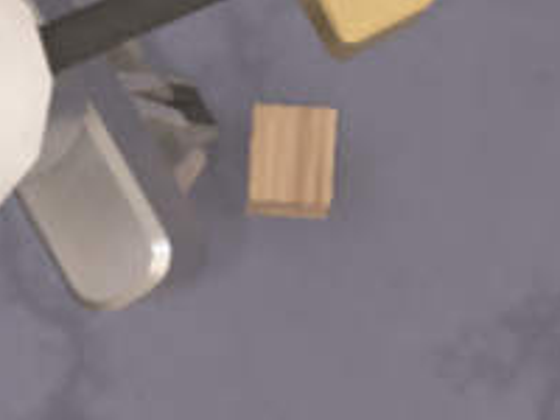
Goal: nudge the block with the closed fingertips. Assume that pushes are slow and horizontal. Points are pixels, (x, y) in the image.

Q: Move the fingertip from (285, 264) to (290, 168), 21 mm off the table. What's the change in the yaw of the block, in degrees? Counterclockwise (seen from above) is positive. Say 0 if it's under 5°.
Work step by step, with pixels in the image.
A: In the image, it goes mostly up.
The center of mass is at (290, 162).
The push's line passes through the center of mass.
Pushing up, through the center of mass, slides it with almost no turn.
Answer: 0
